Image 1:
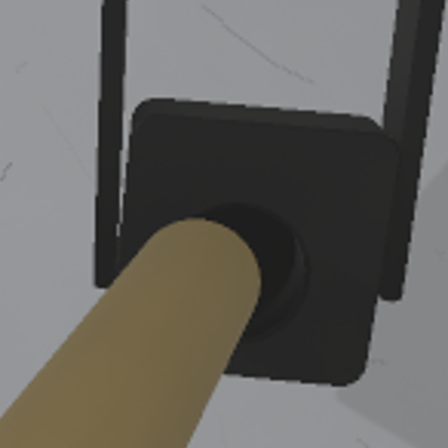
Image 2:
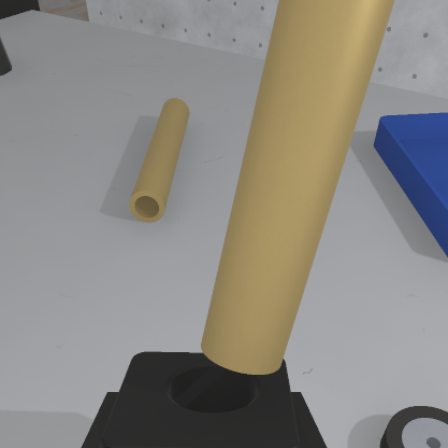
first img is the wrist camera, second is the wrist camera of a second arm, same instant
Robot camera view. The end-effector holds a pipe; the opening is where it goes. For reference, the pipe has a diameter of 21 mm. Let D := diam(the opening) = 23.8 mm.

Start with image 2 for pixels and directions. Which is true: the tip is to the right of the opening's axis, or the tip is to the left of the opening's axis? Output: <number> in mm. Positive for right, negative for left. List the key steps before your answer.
Tip at x=241, y=353, opening at x=212, y=385
Gap along the axis ≈ 10.4 mm
Pushed straight in, it lands at x=240, y=388
Its miss has a component of 27.1 px right
Scale that way ≈ 3.76 px/mm
Offset = 27.1 / 3.76 = 7.2 mm
Answer: 7.2

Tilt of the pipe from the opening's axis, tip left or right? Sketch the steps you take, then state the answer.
Tip at x=241, y=353
50 mm back along its center line: x=296, y=146
If it were straight, that would be at x=246, y=141
The difference has a component of 50.6 px right
At about 4.79 px/mm, that's 50.6 / 4.79 = 10.6 mm
Its back end leans asin(10.6 / 50) = 12° that way, so its tip points left
Answer: left

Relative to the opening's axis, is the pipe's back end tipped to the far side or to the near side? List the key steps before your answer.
If it were straight, the pipe would be seen about 62° from end-on
It's seen about 65° from end-on
Its back end leans 65 - 62 = 3° to the far side, so its tip points to the near side
Answer: far side
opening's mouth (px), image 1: x=235, y=275
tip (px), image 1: x=196, y=280
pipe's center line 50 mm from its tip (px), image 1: x=130, y=382
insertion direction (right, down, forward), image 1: [0.10, -0.31, 0.95]
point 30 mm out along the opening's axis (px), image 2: x=212, y=278
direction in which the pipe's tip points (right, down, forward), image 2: [-0.20, 0.88, 0.43]
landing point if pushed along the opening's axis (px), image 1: x=194, y=264

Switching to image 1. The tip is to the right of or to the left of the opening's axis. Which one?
left

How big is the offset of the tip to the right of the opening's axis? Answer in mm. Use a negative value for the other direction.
-6.5
